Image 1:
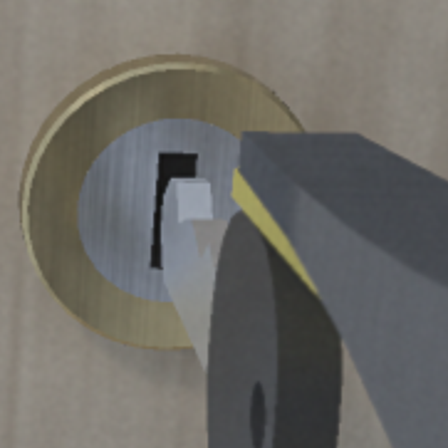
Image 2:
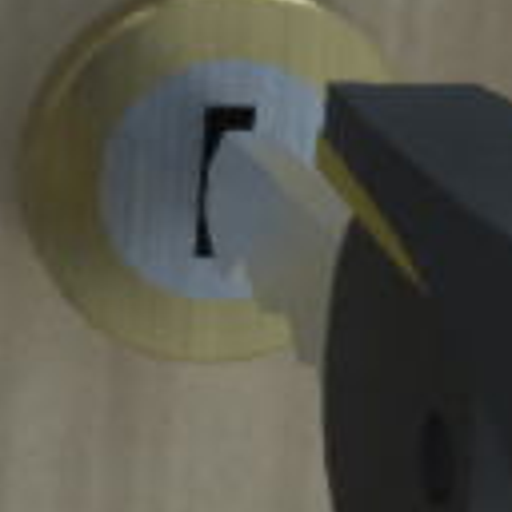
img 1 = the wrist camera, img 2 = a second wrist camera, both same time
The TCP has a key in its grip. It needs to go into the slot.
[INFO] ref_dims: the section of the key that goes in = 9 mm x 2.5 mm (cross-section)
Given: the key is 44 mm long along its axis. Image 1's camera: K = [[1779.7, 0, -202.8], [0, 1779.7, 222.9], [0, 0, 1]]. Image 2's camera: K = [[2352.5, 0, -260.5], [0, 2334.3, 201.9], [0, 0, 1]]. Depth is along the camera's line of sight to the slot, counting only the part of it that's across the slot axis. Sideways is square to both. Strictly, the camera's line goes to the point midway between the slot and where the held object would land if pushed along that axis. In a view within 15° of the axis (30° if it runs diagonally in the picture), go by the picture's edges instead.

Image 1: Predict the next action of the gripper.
It's lined up and straight, so slide it straight in.
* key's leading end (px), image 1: [178, 214]
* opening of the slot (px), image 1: [173, 211]
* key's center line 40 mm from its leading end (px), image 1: [288, 417]
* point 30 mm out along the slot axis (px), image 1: [247, 348]
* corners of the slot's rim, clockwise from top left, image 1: [158, 152], [197, 153], [188, 269], [149, 268]
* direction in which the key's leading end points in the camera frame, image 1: [0.05, -0.29, 0.96]
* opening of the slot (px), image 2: [224, 181]
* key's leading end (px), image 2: [227, 190]
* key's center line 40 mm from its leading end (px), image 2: [476, 458]
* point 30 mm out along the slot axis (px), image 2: [392, 360]
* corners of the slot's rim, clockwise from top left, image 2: [205, 104], [256, 104], [243, 257], [193, 257]
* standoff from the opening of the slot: 1.3 mm
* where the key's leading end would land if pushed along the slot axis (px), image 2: [222, 184]
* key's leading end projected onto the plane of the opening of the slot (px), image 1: [175, 209]
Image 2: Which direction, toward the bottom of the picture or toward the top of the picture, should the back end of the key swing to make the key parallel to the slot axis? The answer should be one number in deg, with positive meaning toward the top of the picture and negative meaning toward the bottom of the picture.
0
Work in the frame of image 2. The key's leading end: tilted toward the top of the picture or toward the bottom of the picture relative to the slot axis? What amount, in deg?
0°
